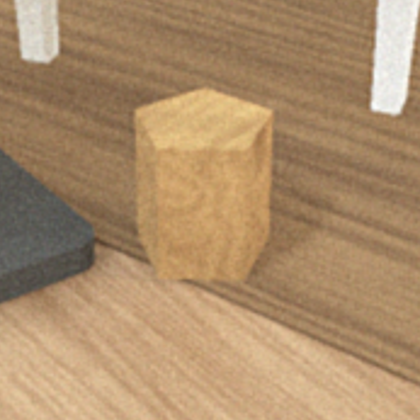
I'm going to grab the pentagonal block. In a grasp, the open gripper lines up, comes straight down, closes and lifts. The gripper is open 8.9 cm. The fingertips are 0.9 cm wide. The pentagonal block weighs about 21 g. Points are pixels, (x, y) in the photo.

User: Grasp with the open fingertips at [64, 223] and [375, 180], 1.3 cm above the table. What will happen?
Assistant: It's held firmly, and lifts cleanly.
